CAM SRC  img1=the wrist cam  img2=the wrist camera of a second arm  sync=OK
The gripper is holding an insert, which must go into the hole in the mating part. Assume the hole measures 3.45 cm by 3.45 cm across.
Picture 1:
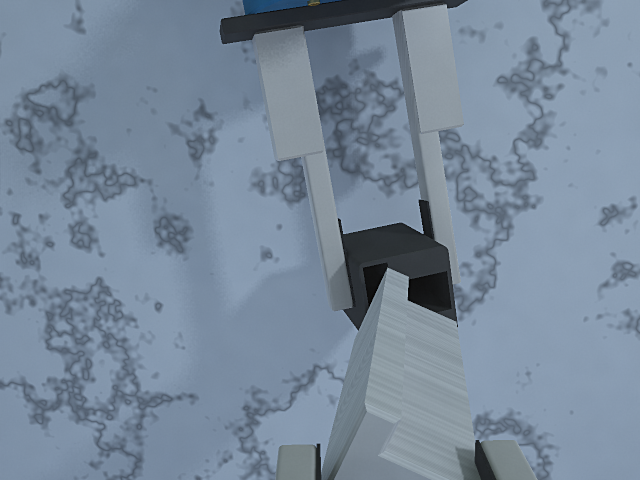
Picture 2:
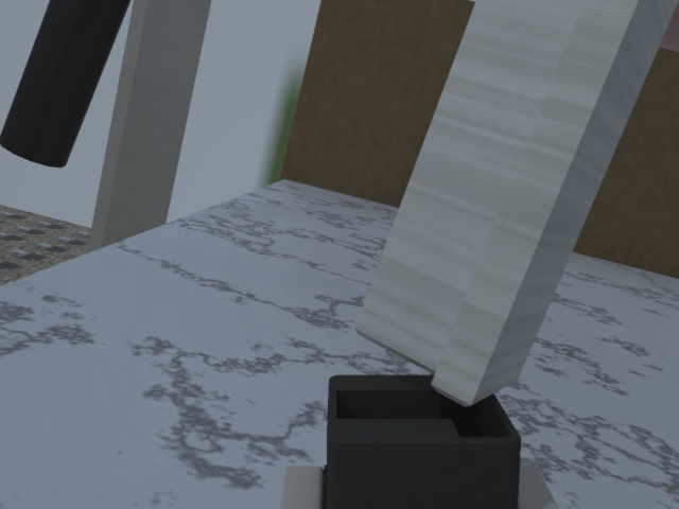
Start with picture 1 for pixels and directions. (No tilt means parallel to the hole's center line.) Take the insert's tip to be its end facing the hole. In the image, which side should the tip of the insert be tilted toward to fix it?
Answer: Left
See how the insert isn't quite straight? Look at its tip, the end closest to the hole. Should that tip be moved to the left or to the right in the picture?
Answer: Left
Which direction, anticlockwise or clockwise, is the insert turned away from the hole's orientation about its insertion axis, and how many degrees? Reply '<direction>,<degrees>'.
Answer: clockwise,32
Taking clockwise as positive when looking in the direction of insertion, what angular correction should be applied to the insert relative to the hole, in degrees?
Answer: -32°
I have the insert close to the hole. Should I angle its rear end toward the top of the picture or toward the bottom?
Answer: Top
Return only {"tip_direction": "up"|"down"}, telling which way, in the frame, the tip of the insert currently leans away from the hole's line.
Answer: {"tip_direction": "up"}
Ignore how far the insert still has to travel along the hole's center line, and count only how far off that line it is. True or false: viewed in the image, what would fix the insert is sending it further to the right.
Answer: True
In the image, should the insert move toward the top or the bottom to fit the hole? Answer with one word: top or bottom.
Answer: top
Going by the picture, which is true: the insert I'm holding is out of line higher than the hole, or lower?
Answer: lower
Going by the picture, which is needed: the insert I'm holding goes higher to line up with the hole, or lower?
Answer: higher
